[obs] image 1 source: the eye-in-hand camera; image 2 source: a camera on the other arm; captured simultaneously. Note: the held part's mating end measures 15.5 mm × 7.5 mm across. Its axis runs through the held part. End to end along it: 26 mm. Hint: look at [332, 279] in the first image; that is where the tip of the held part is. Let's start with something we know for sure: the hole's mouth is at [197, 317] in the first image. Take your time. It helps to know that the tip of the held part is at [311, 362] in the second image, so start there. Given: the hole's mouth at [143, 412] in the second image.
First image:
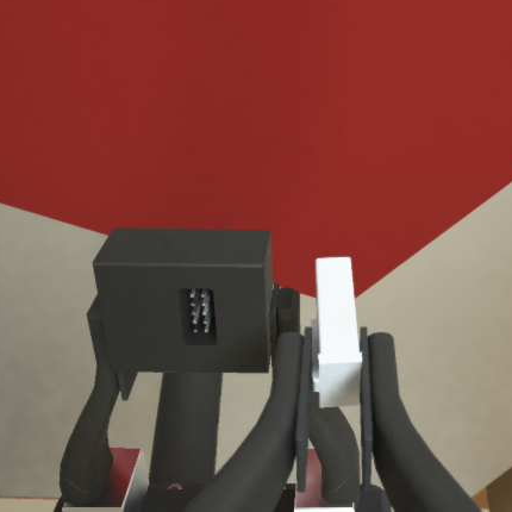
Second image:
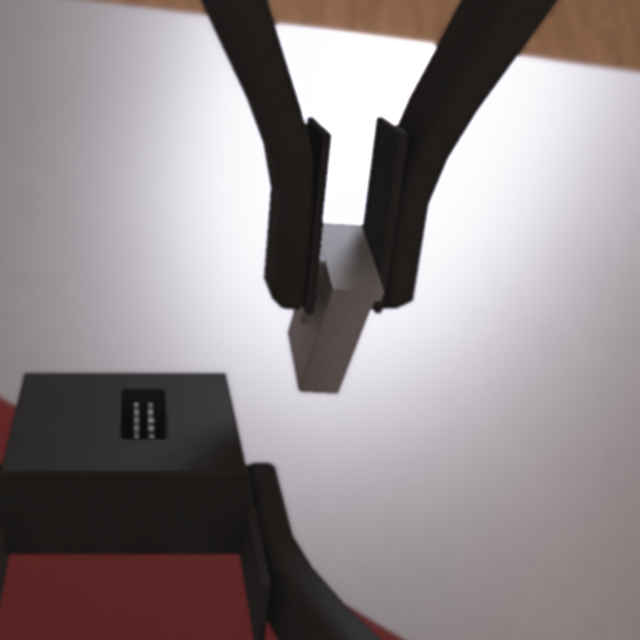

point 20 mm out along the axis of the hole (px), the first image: [179, 377]
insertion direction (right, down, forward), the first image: [-0.02, -0.44, 0.90]
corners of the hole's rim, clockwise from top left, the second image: [120, 388], [165, 388], [169, 439], [119, 439]
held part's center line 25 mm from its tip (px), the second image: [346, 259]
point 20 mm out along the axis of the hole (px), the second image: [144, 306]
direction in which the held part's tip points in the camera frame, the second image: [-0.07, 0.72, 0.69]
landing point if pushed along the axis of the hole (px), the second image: [310, 375]
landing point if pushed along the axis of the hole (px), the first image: [332, 272]

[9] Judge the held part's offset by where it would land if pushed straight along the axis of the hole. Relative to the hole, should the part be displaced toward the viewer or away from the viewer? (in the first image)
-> Away from the viewer

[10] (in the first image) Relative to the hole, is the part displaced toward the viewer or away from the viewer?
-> Toward the viewer

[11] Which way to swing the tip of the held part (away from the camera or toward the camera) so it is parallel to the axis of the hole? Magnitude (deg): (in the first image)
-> away, 18°

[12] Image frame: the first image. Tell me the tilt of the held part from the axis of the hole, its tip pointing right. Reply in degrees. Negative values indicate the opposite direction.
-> -7

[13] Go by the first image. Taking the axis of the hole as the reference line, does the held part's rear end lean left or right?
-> right

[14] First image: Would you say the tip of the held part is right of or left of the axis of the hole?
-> right

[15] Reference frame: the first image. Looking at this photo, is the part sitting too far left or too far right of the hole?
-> It's sitting too far right.

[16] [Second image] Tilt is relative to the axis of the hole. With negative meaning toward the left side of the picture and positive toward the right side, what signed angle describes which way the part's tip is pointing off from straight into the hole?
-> -7°

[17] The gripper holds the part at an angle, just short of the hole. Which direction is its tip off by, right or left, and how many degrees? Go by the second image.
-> Left, 7 degrees

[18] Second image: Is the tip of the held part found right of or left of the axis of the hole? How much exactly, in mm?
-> right, 29.0 mm
